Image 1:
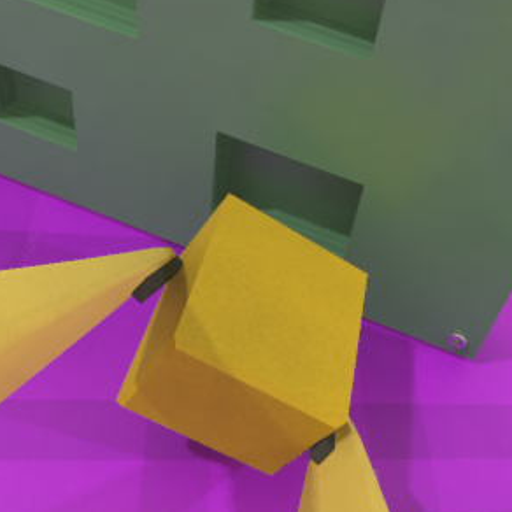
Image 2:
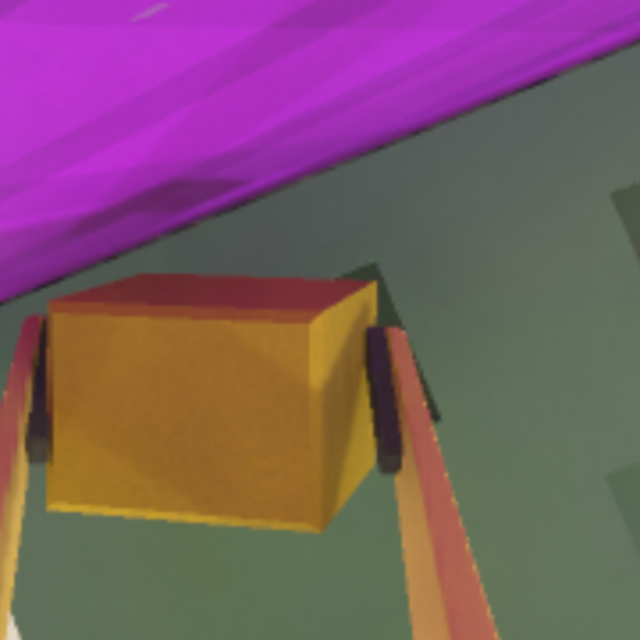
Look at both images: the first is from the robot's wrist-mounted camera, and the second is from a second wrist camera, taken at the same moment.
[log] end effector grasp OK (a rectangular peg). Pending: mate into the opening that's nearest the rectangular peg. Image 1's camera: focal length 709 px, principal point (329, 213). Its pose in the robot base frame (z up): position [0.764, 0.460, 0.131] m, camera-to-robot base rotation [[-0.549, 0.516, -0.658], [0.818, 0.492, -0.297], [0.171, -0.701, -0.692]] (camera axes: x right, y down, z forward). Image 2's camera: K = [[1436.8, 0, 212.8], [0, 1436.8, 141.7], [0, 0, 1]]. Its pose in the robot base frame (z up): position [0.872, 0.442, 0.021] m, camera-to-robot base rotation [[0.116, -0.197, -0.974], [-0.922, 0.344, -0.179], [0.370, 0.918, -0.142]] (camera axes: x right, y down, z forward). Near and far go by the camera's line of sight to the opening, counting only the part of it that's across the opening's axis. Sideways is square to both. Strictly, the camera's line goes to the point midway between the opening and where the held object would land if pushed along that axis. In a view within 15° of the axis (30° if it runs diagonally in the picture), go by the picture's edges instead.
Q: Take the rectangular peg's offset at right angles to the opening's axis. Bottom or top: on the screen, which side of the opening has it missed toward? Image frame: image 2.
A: top
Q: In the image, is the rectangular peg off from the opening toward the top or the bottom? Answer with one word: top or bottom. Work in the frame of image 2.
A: top
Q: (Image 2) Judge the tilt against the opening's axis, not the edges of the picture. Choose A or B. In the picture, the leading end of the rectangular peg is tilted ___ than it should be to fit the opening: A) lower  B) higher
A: B
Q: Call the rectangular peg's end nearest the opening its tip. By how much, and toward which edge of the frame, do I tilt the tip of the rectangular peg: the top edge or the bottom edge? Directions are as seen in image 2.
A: 6.3° toward the bottom edge
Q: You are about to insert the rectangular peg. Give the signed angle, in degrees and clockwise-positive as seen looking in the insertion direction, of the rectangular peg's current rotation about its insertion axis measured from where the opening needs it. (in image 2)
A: +23.5°
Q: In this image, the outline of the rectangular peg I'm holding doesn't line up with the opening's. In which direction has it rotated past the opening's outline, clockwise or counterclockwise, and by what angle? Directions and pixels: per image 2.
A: Clockwise, 23.5°.
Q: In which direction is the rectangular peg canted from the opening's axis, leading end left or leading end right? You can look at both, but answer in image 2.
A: Right
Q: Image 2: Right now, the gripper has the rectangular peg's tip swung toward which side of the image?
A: Right
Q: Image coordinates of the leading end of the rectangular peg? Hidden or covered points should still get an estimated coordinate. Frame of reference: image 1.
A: (270, 263)
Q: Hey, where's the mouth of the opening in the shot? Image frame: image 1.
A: (281, 200)
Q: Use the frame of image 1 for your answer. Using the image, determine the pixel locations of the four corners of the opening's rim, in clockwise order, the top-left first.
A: (216, 130), (364, 185), (342, 265), (210, 214)
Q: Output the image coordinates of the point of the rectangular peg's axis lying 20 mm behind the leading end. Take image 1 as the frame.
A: (248, 341)
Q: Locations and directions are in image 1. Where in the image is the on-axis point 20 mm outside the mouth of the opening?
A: (242, 264)
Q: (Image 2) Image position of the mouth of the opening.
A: (303, 381)
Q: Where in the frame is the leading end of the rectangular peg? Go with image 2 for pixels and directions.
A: (259, 364)
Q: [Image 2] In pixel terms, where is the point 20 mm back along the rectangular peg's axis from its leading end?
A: (217, 390)
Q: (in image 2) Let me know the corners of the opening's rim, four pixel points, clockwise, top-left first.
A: (167, 344), (375, 260), (442, 420), (230, 504)
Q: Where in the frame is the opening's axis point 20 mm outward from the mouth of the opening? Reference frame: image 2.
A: (294, 391)
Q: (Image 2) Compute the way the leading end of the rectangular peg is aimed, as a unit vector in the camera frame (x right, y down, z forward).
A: [0.28, -0.01, 0.96]
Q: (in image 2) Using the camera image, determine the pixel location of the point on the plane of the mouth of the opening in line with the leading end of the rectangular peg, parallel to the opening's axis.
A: (266, 360)
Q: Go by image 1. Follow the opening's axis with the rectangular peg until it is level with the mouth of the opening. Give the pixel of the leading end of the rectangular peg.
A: (294, 222)
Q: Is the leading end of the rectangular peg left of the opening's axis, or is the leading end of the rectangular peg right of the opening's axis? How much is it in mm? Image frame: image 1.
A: 5 mm right
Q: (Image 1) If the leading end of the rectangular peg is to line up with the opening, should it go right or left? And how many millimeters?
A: 5 mm left
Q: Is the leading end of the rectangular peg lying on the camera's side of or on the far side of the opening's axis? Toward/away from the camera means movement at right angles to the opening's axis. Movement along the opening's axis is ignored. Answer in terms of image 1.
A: Far side
